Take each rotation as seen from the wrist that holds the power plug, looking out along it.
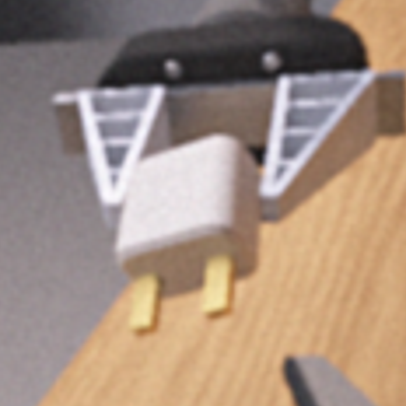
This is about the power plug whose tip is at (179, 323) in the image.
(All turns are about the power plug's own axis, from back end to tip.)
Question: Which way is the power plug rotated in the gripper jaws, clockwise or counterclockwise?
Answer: Clockwise
